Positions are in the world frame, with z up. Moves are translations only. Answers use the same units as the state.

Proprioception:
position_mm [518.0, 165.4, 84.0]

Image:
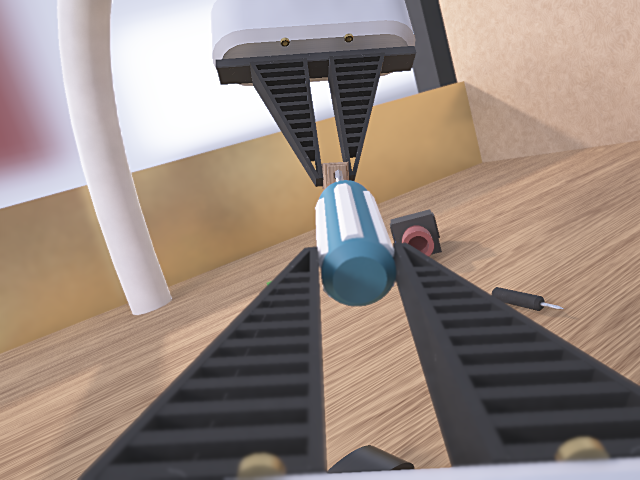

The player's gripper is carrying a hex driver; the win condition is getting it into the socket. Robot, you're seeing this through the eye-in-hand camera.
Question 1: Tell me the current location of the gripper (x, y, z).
[518.0, 165.4, 84.0]
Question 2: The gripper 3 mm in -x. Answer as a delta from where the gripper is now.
[-3.0, 0.0, 0.0]
